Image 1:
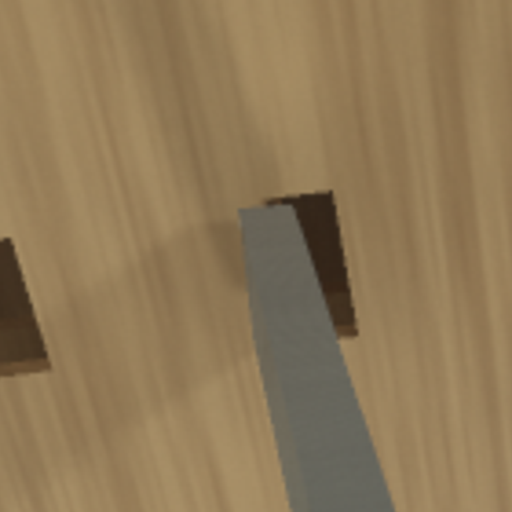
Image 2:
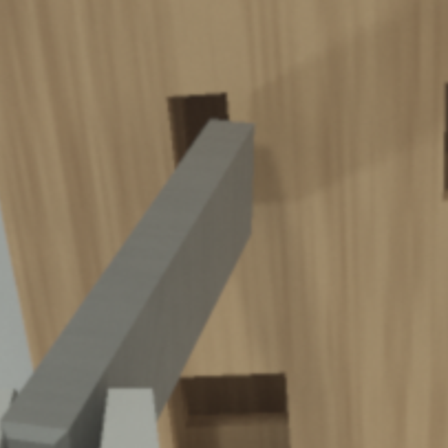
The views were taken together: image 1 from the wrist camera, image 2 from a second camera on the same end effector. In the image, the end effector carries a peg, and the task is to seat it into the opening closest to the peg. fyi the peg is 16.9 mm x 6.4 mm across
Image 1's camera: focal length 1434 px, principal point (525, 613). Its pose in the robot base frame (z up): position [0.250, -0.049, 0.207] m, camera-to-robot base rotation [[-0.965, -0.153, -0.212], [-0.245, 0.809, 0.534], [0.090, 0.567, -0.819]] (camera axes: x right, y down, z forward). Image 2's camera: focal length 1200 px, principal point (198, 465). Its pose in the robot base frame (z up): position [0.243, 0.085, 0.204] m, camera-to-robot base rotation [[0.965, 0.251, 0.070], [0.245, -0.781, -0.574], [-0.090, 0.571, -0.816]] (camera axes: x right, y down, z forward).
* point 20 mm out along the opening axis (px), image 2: (190, 212)
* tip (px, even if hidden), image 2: (233, 175)
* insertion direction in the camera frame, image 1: [-0.09, -0.57, 0.82]
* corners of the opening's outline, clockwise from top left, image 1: (261, 199), (332, 190), (358, 336), (291, 345)
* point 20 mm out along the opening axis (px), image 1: (305, 335)

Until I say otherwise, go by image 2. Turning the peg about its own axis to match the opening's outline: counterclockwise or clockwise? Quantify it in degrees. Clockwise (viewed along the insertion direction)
counterclockwise, 6°
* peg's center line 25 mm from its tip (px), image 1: (293, 353)
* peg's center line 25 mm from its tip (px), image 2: (191, 245)
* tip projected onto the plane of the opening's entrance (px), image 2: (234, 167)
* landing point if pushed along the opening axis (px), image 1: (272, 262)
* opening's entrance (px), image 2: (203, 158)

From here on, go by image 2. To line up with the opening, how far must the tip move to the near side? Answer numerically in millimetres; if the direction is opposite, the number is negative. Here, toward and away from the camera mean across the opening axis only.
0
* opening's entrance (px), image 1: (311, 270)
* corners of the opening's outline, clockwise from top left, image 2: (166, 96), (227, 92), (237, 217), (180, 220)

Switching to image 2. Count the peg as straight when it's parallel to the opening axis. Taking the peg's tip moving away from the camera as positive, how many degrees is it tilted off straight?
-2°

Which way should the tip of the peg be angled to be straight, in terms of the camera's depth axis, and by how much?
Away from the camera, 2°
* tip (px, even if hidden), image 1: (271, 271)
